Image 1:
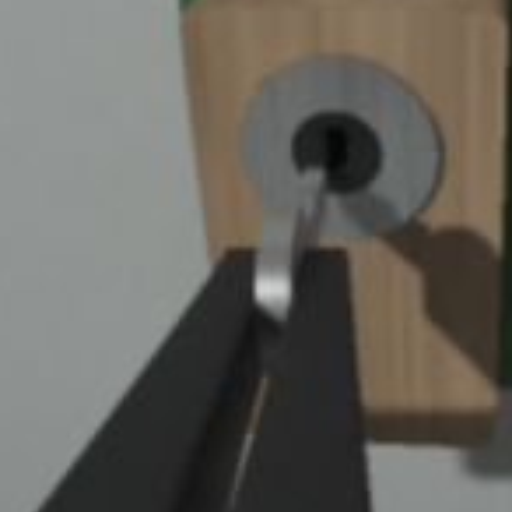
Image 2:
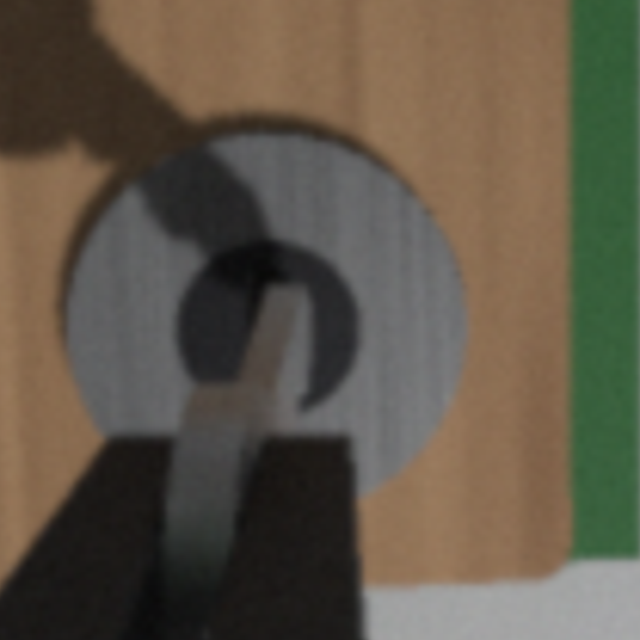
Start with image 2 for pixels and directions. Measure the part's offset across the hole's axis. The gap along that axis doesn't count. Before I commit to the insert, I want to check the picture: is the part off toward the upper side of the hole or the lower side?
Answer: It's off toward the upper side in the picture.
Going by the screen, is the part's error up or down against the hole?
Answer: The error is up on the screen.
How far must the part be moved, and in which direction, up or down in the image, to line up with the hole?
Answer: 1.8 mm down
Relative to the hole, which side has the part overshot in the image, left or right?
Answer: Right
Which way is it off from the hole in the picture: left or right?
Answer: Right
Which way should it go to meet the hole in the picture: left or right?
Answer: Left
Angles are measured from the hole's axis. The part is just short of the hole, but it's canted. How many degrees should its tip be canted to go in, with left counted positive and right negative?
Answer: +4.2°
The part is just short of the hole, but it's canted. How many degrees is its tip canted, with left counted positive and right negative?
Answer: -4.2°
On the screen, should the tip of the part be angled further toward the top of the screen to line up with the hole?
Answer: No
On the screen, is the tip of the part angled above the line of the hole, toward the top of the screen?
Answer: Yes
